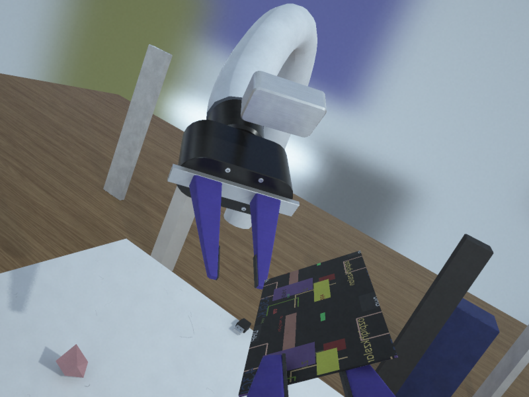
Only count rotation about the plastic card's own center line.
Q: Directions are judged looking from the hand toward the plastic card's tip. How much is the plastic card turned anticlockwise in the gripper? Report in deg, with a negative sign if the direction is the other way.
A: 17
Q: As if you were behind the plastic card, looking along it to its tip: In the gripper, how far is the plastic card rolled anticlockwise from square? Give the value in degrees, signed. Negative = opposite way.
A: 17
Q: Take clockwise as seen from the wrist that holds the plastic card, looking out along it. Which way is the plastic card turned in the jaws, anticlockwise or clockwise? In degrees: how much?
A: Anticlockwise, 17 degrees
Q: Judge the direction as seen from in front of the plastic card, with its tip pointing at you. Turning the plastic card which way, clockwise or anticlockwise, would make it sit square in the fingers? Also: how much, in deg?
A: Anticlockwise, 17 degrees
